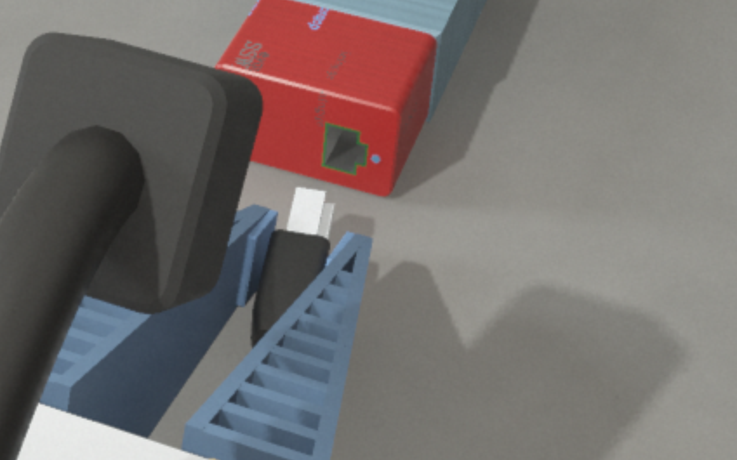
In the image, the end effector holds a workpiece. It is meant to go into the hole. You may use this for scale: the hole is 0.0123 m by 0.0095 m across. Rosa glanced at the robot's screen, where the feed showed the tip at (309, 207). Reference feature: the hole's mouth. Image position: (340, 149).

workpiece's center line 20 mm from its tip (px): (295, 269)
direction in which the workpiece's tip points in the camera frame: [0.19, -0.61, 0.77]
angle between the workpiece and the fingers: 22°
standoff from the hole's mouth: 22 mm
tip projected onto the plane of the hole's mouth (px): (340, 149)

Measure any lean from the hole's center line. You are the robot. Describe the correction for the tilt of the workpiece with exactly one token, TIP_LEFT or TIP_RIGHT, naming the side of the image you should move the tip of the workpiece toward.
TIP_RIGHT

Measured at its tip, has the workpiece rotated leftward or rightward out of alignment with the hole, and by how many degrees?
Leftward, 10°
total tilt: 10°
